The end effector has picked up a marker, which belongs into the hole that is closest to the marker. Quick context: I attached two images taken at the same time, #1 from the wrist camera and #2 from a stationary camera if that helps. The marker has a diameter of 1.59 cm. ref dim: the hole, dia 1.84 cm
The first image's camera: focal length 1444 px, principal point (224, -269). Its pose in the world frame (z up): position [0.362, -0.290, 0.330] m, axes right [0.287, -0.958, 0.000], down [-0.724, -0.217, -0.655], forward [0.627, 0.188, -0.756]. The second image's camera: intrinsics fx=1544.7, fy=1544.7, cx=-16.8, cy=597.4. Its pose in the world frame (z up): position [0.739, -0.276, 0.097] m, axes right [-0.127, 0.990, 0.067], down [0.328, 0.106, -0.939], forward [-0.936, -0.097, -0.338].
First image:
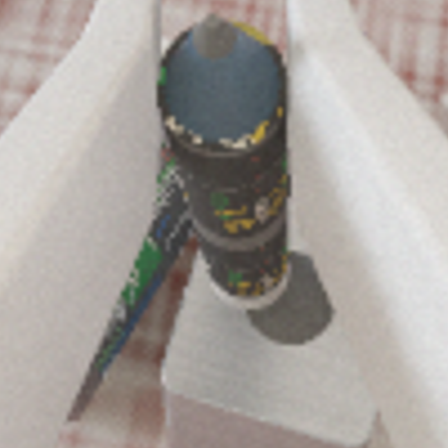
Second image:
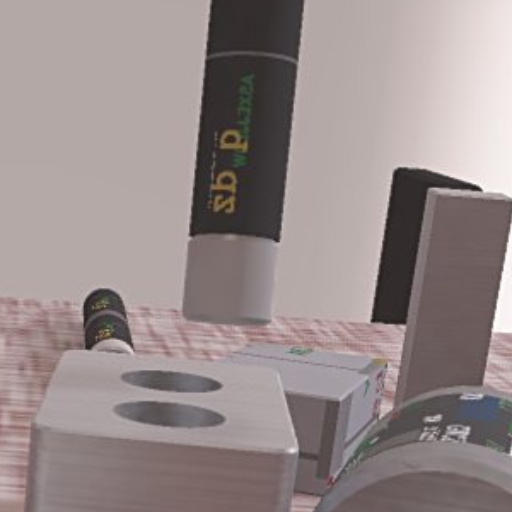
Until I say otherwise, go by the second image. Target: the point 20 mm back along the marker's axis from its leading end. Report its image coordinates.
(237, 207)

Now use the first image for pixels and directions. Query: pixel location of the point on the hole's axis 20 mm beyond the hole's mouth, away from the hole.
(293, 258)

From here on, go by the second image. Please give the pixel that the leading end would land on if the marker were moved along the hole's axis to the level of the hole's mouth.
(218, 385)

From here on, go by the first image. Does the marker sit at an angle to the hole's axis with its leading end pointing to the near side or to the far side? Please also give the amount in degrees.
11° to the far side

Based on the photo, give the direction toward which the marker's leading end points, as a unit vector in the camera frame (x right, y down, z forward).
[0.04, 0.50, 0.87]

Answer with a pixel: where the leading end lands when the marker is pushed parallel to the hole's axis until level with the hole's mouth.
(248, 287)

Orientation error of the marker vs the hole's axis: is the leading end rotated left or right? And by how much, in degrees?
1° right

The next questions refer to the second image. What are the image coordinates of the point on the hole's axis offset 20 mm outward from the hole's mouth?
(183, 268)

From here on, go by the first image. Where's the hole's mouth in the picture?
(290, 297)

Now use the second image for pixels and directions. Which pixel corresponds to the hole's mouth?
(171, 381)

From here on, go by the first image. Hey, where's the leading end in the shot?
(248, 266)

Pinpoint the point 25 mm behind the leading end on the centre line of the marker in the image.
(245, 241)

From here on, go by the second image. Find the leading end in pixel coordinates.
(226, 323)
